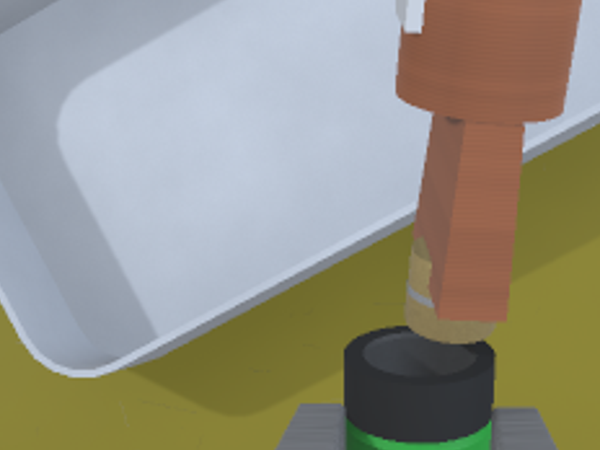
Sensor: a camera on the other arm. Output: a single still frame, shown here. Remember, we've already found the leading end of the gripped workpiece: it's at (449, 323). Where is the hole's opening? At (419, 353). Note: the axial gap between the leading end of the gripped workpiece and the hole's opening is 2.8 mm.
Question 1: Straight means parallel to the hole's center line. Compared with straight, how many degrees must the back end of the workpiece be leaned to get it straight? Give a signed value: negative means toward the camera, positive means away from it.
+4°
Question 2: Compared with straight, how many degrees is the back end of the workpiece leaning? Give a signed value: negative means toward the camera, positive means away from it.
-4°
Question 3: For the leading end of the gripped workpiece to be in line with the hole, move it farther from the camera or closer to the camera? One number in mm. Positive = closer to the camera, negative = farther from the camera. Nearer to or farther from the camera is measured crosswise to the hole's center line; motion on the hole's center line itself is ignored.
2.6
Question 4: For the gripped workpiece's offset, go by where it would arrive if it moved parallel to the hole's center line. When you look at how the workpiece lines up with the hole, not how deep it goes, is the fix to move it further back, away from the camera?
No
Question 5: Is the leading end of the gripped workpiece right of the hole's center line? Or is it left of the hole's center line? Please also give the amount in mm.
3.4 mm right
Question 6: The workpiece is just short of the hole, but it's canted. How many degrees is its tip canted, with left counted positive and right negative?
+5°
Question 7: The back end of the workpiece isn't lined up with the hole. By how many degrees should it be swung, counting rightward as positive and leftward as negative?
-5°
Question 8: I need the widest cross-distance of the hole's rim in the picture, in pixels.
105
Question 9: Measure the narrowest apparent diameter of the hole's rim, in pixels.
41
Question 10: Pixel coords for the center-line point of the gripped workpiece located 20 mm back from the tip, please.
(470, 161)
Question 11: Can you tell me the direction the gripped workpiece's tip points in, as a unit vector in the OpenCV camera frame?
[-0.09, 0.88, 0.47]
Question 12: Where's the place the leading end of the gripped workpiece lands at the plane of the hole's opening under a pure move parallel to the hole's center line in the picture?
(448, 345)
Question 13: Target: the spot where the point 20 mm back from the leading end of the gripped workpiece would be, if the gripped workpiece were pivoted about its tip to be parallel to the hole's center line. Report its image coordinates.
(455, 156)
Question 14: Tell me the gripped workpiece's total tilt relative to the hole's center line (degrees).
7
